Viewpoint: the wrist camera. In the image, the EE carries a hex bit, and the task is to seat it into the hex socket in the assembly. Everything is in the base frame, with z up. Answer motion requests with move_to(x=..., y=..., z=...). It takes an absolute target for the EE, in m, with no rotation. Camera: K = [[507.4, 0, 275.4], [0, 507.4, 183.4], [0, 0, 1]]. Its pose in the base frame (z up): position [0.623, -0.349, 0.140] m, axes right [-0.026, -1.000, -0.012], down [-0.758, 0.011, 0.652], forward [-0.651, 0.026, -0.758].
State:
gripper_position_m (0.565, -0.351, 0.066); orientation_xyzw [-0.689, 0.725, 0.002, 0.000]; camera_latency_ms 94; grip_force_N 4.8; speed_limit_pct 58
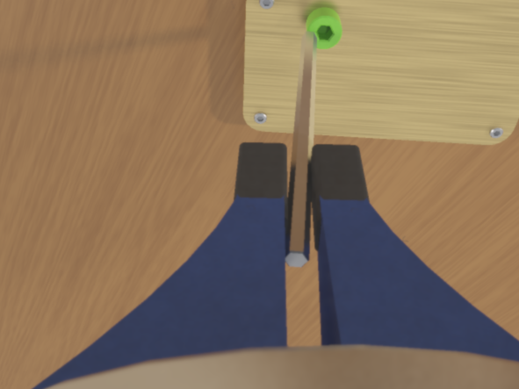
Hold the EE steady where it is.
move_to(x=0.565, y=-0.351, z=0.066)
